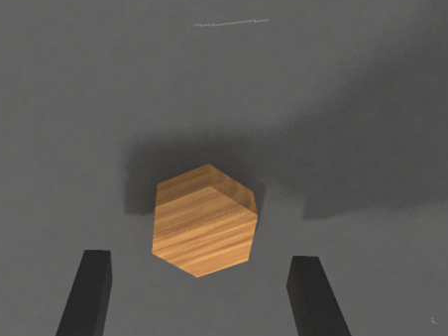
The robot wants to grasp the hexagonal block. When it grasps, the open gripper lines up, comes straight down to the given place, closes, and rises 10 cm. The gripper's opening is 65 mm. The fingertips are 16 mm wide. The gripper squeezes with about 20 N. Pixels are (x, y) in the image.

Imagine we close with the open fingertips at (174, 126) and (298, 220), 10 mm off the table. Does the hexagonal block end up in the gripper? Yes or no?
No
